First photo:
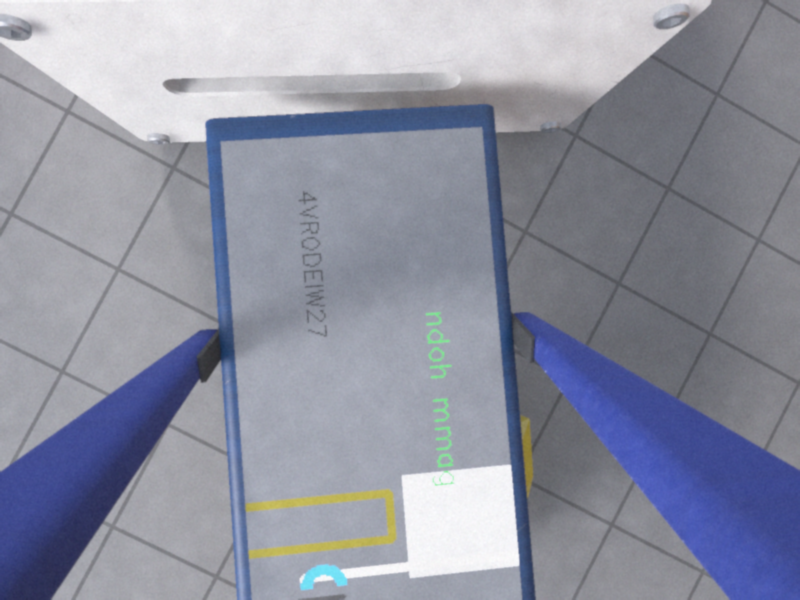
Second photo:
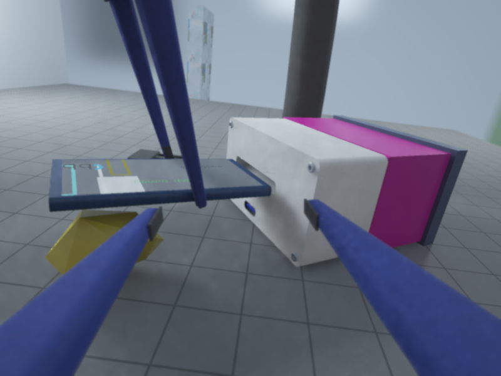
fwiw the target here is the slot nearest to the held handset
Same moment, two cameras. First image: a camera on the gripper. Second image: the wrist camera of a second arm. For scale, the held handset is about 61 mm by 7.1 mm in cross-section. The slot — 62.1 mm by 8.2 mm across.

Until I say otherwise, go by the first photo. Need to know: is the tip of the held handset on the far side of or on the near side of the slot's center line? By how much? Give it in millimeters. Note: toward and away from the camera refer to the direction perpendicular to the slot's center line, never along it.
near side, 1.9 mm
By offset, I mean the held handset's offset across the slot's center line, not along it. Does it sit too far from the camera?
No.
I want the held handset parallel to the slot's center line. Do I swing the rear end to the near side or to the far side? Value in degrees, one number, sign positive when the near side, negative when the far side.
-3
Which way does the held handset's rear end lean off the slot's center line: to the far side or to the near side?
near side
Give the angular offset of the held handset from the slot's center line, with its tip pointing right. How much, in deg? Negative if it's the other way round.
-1
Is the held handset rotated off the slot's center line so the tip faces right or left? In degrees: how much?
left, 1°
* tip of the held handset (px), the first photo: (352,117)
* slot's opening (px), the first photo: (315,84)
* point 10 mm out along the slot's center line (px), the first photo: (317,131)
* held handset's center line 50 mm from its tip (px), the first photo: (370,351)
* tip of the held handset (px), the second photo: (249,175)
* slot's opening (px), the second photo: (253,173)
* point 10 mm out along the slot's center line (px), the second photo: (241,174)
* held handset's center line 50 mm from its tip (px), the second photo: (178,177)
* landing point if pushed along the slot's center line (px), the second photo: (258,175)
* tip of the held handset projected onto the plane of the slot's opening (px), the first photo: (350,80)
